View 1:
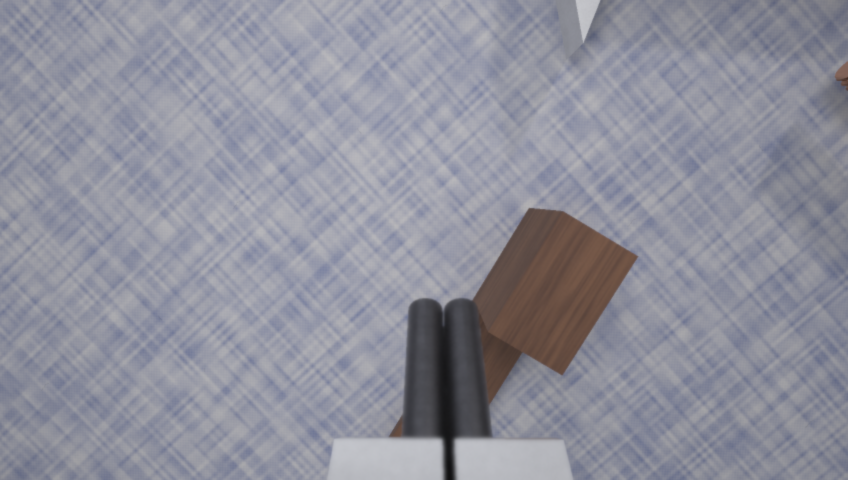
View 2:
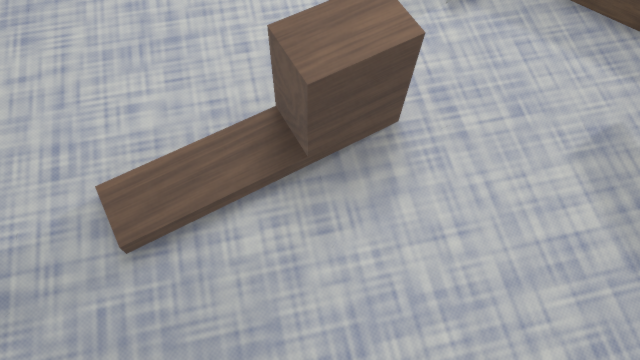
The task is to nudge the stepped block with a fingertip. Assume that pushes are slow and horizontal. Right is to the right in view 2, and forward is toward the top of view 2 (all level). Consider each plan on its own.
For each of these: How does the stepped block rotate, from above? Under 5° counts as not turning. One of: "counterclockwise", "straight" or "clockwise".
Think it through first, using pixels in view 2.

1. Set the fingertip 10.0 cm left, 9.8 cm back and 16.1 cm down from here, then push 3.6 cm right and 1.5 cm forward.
Center of mass: (314, 98)
Path: (67, 210) to (141, 185)
The line of the push goes through the center of mass.
That leaves almost no lever to turn it.
Answer: straight

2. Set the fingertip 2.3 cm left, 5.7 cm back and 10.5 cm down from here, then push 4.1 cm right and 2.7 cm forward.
Center of mass: (314, 98)
Path: (204, 82) to (295, 38)
Looking along the push, its line passes 1.7 cm left of the center of mass.
Pushing on the left turns it clockwise.
Answer: clockwise
